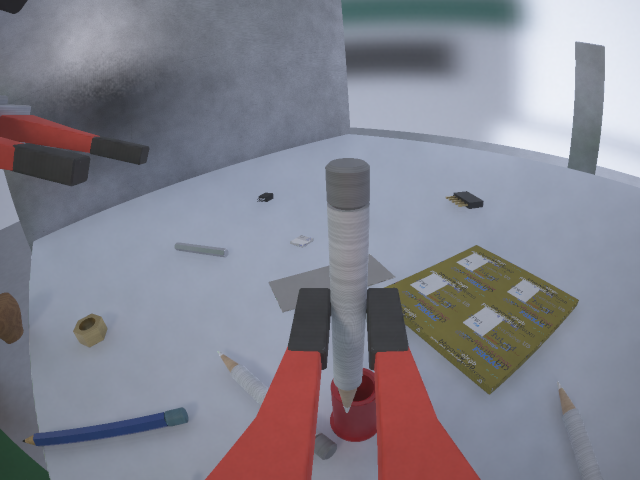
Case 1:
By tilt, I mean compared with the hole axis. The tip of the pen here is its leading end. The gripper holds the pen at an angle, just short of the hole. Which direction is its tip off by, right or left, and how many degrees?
Left, 2 degrees
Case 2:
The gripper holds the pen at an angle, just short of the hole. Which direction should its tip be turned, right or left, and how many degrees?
Right, 2 degrees
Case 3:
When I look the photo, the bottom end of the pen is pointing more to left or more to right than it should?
left
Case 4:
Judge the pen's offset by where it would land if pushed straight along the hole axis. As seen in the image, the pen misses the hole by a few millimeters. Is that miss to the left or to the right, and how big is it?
To the left, 4.2 mm
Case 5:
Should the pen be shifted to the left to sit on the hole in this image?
No
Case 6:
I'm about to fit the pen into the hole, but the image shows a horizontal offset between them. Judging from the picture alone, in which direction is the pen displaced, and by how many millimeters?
Left, 4.2 mm.
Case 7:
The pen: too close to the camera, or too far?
Too close
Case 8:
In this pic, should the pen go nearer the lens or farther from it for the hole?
Farther
